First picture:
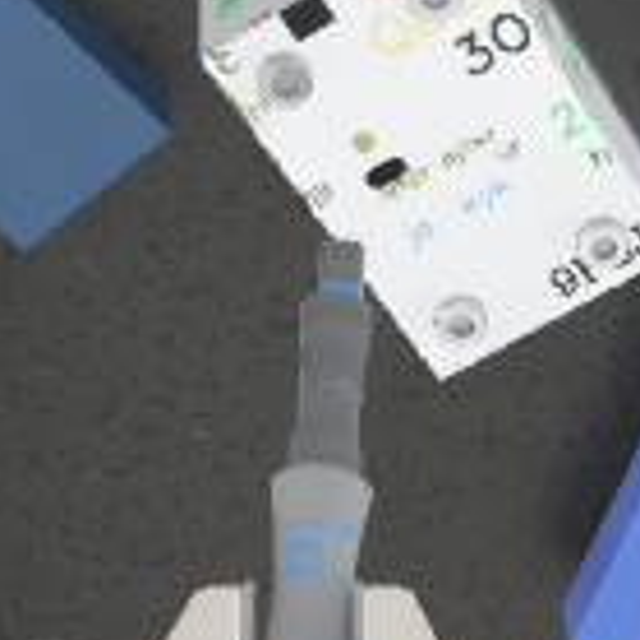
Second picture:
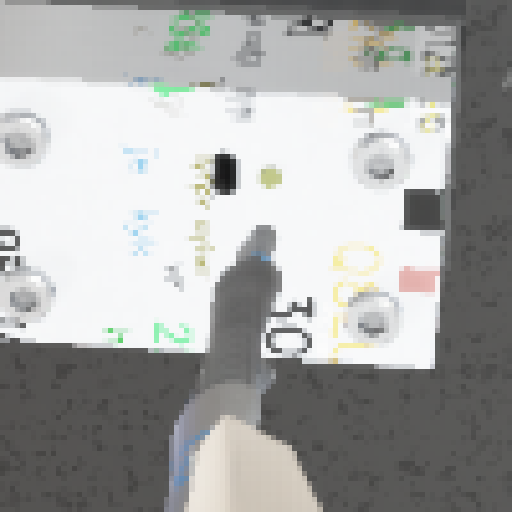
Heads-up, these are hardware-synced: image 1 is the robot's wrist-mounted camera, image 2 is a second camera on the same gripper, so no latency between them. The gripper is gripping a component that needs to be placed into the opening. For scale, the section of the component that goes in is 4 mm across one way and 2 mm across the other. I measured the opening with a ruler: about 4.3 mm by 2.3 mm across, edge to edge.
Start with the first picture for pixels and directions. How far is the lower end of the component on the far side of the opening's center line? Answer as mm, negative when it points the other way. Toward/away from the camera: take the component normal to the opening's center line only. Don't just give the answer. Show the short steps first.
The first picture: tip at (343, 248), opening at (386, 172)
The second picture: tip at (257, 243), opening at (224, 173)
Let g be the gap along the axis, d the offset away from the first picture's camera, and s the offset to the right in the first picture
s ≈ -4.6 mm
In the first picture it looks 6.0 mm out along the axis: 0.51 g + 0.86 d + 0.02 s = 6.0
In the second picture it looks 4.8 mm out along the axis: 0.49 g - 0.24 d + 0.84 s = 4.8
Solving: g = 16.4 mm, d = -2.6 mm
=> -2.6

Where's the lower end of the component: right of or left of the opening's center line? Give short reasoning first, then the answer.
Tip at (343, 248), opening at (386, 172)
Gap along the axis ≈ 16.3 mm
Pushed straight in, it lands at (334, 152)
Its miss has a component of 49.5 px left
Scale that way ≈ 10.85 px/mm
Offset = 49.5 / 10.85 = 4.6 mm
=> Left

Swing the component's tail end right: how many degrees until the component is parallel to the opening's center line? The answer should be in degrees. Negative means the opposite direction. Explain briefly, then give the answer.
Tip at (343, 248)
30 mm back along its center line: (322, 477)
If it were straight, that would be at (361, 460)
The difference has a component of 41.2 px left
At about 13.02 px/mm, that's 41.2 / 13.02 = 3.2 mm
Its tail end leans asin(3.2 / 30) = 6° that way, so its tip points right
=> 6

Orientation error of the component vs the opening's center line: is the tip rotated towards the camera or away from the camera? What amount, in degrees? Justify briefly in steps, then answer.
Tip at (343, 248)
30 mm back along its center line: (322, 477)
If it were straight, that would be at (361, 460)
The difference has a component of 13.7 px away from the camera
At about 10.4 px/mm, that's 13.7 / 10.4 = 1.3 mm
Its tail end leans asin(1.3 / 30) = 2° that way, so its tip points towards the camera
=> Towards, 2 deg

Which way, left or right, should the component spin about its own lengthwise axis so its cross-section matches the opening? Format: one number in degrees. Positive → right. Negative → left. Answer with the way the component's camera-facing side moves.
-38

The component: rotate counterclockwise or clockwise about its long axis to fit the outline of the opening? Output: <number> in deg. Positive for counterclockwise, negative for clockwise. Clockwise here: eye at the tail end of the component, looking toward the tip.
38
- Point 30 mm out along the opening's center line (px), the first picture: (409, 359)
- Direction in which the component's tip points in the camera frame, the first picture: [0.05, -0.65, 0.76]
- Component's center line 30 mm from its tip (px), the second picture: (219, 414)
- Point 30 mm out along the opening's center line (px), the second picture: (181, 361)
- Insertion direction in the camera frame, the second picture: [0.10, -0.54, 0.84]
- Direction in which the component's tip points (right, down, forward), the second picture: [0.09, -0.44, 0.89]
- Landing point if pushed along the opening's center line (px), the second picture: (276, 147)

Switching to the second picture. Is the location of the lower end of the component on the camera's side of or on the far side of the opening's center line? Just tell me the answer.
Camera's side

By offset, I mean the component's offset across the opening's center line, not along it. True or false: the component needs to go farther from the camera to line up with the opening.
True

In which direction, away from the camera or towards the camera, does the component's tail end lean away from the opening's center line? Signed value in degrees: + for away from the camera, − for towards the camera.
-7
